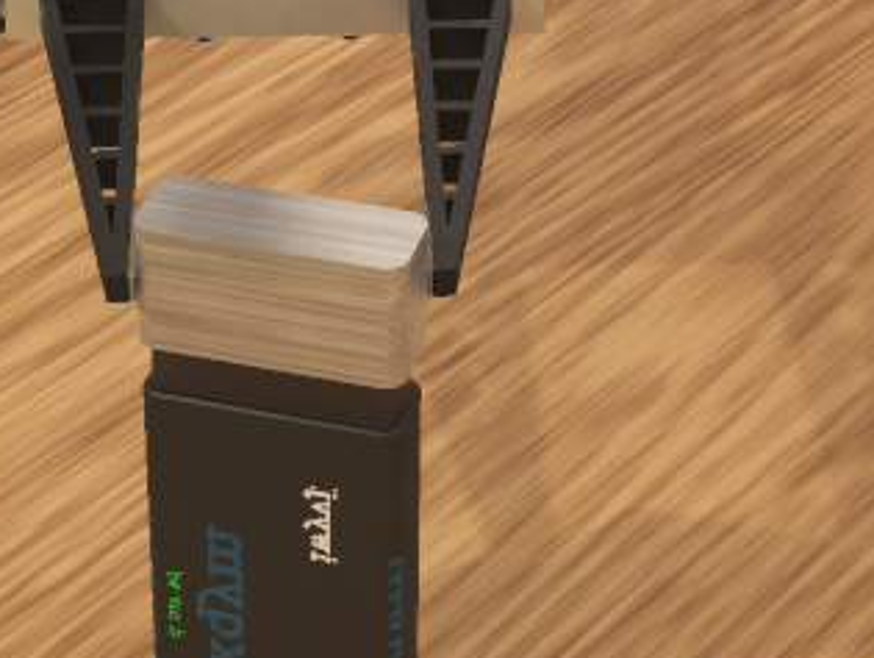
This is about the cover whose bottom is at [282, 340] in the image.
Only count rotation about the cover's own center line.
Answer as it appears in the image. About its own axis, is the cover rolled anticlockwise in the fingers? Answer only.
no
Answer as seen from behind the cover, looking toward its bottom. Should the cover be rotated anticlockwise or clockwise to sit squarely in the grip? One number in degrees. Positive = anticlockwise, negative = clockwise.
19
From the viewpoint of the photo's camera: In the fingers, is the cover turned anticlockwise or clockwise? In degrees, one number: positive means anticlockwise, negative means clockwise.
-19
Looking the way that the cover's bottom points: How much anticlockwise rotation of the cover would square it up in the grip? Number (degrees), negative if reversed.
19
